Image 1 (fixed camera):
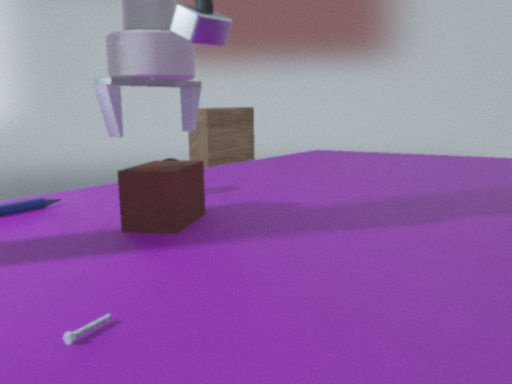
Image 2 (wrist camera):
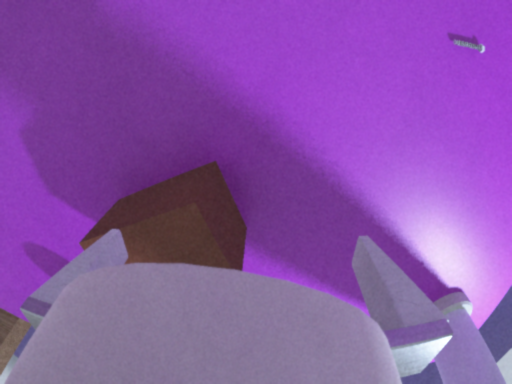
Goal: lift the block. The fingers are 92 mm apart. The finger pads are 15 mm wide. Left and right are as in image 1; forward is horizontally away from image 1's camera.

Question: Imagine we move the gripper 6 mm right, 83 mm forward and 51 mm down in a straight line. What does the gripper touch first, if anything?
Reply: The block
